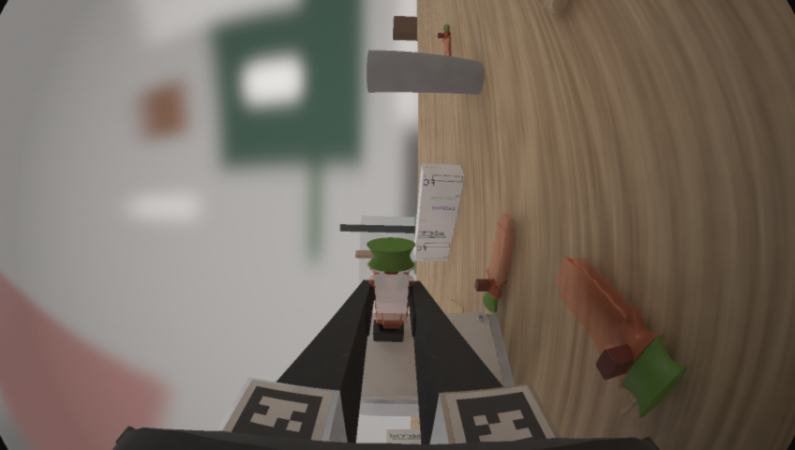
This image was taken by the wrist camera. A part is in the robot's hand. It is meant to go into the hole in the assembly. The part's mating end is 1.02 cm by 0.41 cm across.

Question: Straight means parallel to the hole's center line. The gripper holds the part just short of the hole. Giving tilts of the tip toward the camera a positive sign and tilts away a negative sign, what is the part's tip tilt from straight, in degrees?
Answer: -2°
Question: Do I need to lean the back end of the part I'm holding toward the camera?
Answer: No.
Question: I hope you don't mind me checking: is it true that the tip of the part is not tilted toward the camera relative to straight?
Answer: Yes
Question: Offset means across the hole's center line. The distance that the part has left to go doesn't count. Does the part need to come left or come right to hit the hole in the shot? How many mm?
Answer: Left, 2 mm
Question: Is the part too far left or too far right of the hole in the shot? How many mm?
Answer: Right, 2 mm
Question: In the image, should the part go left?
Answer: Yes
